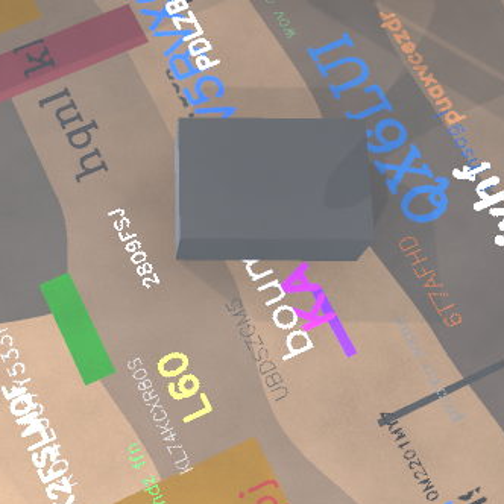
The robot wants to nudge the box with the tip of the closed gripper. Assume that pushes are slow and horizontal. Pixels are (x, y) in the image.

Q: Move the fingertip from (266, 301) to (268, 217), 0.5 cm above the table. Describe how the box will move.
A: It slides along with almost no turn.
